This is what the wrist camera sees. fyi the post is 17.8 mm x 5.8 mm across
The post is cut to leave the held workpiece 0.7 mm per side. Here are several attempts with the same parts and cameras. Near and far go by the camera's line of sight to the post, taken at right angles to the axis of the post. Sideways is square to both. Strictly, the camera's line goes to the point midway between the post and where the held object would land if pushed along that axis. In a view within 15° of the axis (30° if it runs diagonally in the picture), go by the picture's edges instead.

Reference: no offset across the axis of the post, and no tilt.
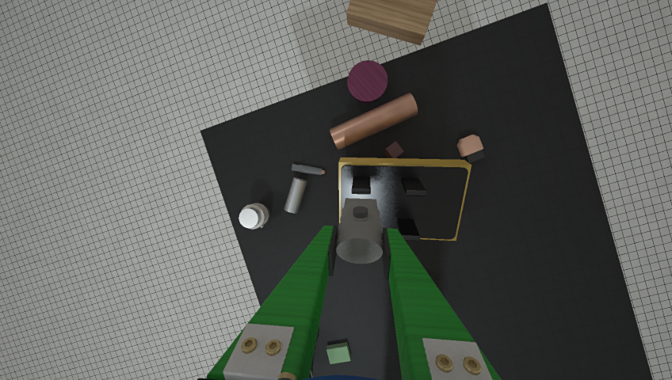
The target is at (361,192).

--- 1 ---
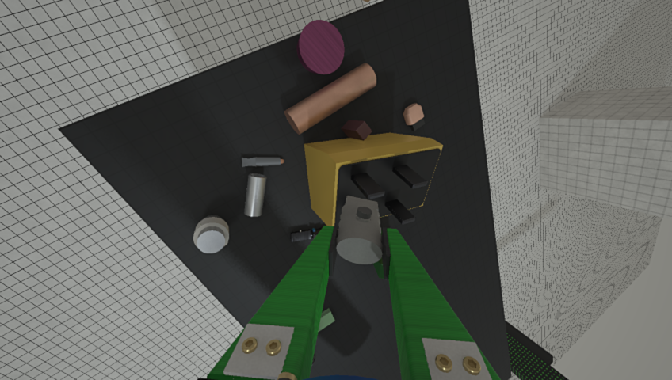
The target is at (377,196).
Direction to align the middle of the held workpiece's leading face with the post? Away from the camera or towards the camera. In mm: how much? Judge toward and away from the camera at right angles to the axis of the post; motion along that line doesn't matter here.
20.3 mm away

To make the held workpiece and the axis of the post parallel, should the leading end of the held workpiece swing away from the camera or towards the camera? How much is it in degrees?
30 degrees towards

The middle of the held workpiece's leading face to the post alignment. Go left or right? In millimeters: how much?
16.0 mm right

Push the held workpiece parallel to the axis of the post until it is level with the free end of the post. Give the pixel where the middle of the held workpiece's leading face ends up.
(353,196)

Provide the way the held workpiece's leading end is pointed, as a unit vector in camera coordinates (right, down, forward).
[0.09, -0.37, 0.92]

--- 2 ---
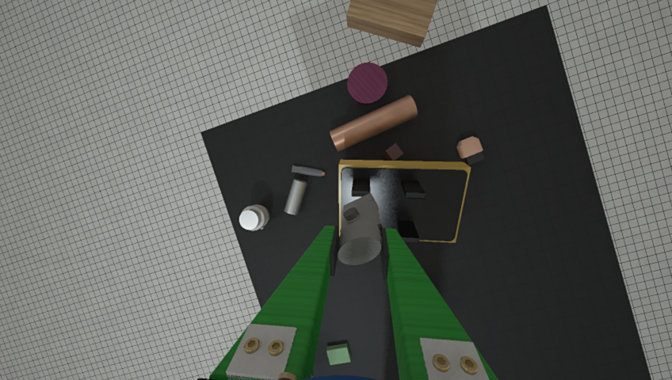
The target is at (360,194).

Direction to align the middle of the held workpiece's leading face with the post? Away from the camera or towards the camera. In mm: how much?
2.7 mm away

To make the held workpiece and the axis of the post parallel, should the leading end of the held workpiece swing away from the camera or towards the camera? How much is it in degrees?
0 degrees

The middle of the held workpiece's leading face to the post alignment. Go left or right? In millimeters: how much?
0.0 mm

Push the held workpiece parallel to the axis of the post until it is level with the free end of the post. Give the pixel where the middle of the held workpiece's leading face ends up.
(361,191)

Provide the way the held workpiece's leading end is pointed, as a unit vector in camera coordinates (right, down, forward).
[0.09, -0.37, 0.92]

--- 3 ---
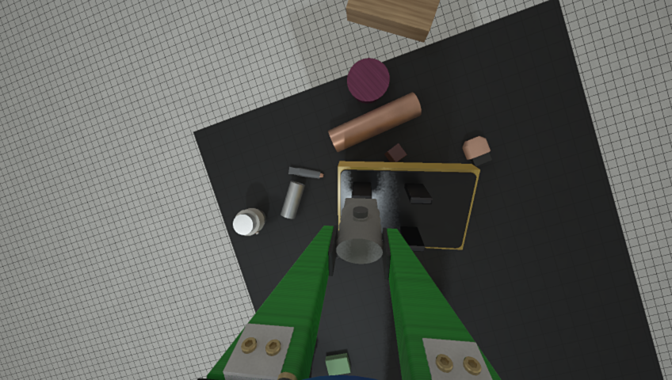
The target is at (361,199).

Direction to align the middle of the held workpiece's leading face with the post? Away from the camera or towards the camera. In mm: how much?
0.2 mm towards

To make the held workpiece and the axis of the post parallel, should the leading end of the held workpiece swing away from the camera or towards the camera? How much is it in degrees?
0 degrees

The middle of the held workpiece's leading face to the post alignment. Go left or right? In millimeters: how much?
0.7 mm right

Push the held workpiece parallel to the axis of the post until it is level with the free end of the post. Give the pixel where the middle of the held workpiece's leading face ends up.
(360,199)

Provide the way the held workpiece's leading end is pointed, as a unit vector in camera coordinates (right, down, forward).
[0.10, -0.38, 0.92]

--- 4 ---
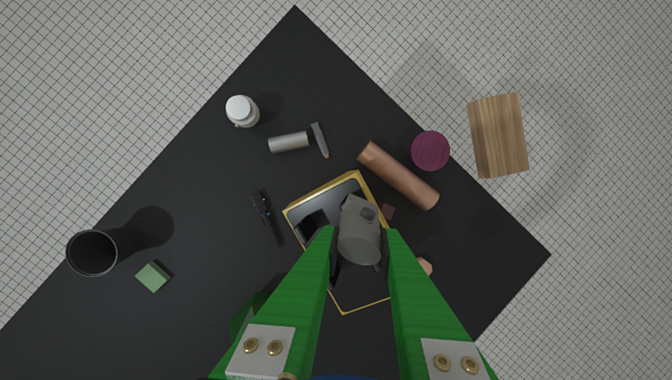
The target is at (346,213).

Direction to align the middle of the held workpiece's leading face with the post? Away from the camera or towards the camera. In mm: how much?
12.7 mm away

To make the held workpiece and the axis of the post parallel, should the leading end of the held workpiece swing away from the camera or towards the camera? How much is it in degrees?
7 degrees away

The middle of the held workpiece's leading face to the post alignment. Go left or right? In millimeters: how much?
7.9 mm left

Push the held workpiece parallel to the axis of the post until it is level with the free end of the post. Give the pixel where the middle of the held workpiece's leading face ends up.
(360,204)

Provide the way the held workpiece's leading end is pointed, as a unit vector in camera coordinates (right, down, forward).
[0.09, -0.37, 0.92]

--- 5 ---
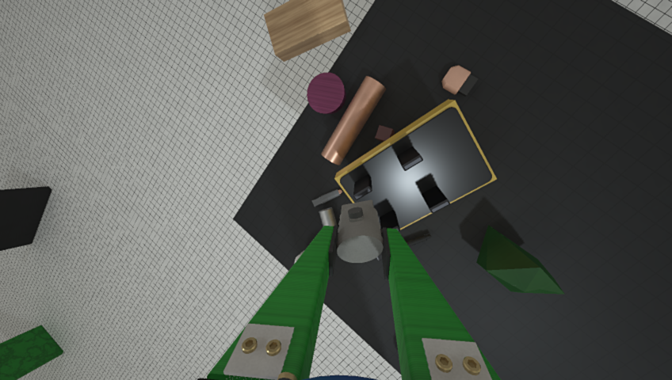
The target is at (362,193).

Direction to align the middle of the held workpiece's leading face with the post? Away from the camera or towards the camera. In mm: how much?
4.7 mm towards

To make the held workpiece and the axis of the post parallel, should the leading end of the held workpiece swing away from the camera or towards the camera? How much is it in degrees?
5 degrees towards

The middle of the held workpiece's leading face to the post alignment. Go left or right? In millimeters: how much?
3.2 mm right

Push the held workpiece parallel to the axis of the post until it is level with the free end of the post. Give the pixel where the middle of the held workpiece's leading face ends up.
(358,198)

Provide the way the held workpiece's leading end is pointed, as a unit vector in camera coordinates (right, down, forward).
[0.06, -0.30, 0.95]

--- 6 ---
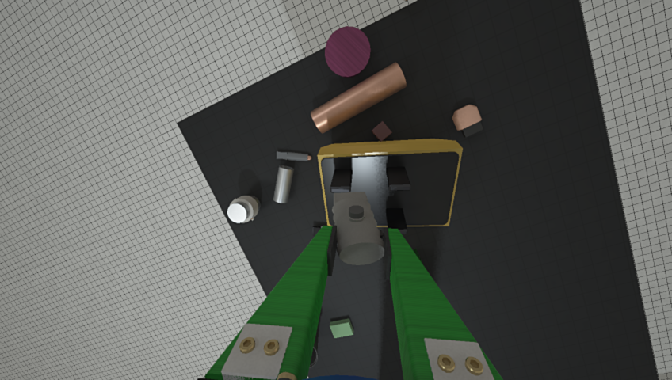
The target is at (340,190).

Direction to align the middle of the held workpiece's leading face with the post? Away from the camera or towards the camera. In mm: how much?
1.8 mm away

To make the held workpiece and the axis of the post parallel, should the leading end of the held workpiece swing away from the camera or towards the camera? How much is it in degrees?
3 degrees towards

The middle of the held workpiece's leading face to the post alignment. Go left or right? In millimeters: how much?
8.3 mm left

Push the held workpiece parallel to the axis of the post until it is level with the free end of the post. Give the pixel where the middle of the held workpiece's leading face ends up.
(350,189)

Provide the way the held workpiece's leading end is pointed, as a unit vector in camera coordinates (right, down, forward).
[-0.09, -0.49, 0.87]

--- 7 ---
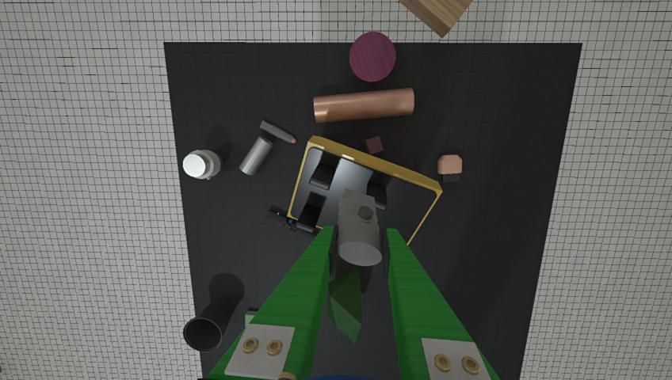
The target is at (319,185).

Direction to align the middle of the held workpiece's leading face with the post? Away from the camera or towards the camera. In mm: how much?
0.8 mm towards

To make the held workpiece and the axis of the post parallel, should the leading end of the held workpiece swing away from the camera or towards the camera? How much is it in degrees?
0 degrees

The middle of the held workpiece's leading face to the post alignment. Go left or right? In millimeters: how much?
32.5 mm left

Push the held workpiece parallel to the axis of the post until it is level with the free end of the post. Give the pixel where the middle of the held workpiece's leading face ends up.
(357,196)

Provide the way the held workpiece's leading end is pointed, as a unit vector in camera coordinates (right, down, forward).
[0.04, -0.49, 0.87]
